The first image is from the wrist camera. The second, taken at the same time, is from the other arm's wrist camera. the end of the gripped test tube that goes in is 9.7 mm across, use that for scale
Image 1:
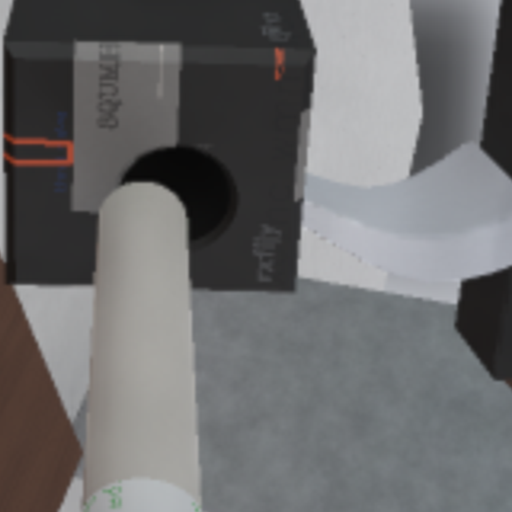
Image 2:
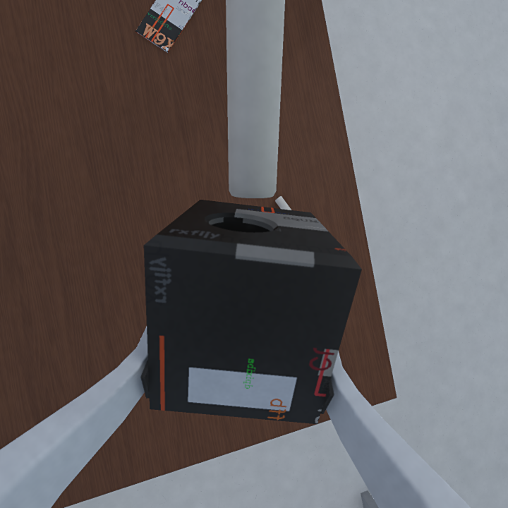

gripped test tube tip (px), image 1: (142, 213)
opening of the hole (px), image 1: (174, 200)
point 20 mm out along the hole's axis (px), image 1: (180, 320)
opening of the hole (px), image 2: (241, 221)
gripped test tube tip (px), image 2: (252, 195)
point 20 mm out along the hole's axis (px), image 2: (253, 109)
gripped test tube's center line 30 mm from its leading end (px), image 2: (255, 13)
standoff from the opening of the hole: 4.9 mm
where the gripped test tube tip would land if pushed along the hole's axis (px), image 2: (249, 218)
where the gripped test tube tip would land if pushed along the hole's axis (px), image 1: (142, 187)

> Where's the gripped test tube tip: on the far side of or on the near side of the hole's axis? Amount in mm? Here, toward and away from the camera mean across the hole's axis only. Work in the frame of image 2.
far side, 3.8 mm

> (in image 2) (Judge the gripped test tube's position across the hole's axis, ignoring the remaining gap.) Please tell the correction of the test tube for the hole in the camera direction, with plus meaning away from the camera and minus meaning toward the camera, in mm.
-3.8 mm

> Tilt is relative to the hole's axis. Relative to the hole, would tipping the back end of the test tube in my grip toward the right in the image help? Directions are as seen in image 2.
Yes

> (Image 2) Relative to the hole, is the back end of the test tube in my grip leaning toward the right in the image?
No

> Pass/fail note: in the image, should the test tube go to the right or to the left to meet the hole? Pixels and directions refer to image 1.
To the right

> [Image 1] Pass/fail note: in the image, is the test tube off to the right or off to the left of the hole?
Off to the left
